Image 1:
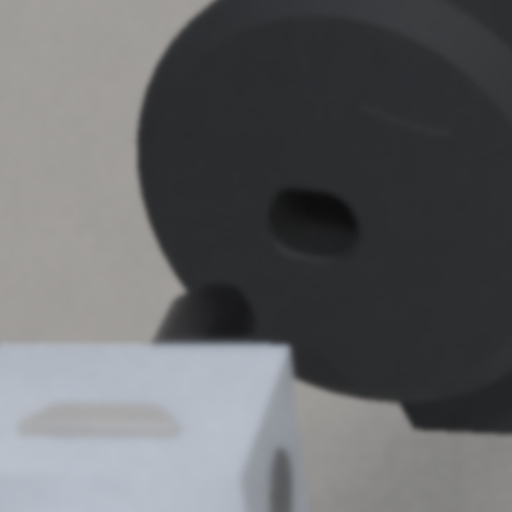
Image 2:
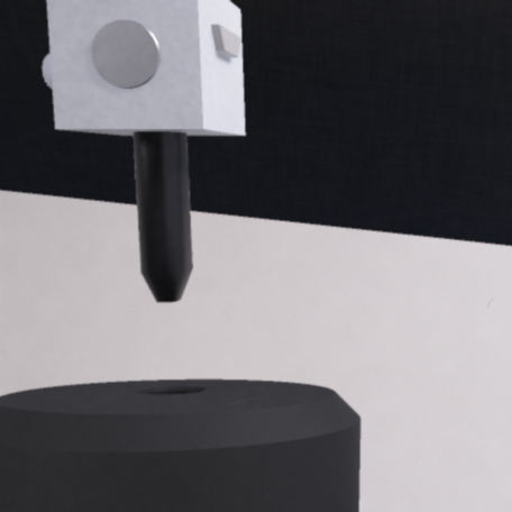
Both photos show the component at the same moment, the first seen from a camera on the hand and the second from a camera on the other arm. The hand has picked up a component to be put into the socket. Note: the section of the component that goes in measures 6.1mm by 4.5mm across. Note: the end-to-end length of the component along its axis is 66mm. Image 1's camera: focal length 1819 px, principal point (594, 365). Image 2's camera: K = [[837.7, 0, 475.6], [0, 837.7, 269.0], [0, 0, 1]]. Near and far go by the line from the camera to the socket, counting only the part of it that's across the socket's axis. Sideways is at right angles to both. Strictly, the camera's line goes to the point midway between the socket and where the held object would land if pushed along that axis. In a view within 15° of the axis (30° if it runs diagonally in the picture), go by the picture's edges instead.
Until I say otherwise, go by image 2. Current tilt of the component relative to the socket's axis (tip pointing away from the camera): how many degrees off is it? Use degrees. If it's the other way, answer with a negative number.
9
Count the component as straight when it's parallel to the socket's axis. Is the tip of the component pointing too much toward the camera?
No
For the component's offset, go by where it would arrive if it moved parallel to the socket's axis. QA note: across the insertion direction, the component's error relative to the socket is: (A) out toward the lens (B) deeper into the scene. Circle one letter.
B
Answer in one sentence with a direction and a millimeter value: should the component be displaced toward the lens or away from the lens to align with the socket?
It should be displaced 3.9 mm toward the lens.
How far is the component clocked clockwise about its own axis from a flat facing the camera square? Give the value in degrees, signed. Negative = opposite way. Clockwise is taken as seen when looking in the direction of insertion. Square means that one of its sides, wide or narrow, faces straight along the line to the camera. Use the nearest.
17
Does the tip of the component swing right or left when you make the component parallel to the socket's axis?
left
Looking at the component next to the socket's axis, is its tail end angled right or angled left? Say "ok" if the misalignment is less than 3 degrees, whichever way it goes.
left
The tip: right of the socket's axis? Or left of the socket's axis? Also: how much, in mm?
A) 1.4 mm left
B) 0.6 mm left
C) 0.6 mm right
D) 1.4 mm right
B
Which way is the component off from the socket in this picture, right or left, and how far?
Left, 0.6 mm
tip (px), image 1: (222, 297)
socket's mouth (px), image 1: (311, 225)
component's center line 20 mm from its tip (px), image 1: (149, 458)
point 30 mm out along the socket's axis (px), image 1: (138, 440)
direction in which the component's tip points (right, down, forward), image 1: [0.05, -0.53, 0.85]
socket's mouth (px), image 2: (173, 390)
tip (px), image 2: (168, 300)
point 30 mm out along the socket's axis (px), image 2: (181, 92)
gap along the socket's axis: 9.0 mm
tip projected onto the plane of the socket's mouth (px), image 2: (166, 386)
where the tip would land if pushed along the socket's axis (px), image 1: (269, 242)
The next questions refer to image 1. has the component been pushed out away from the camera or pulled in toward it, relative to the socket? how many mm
pushed out away from the camera, 3.6 mm
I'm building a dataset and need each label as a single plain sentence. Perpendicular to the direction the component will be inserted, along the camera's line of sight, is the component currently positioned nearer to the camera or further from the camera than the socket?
It is positioned further from the camera.
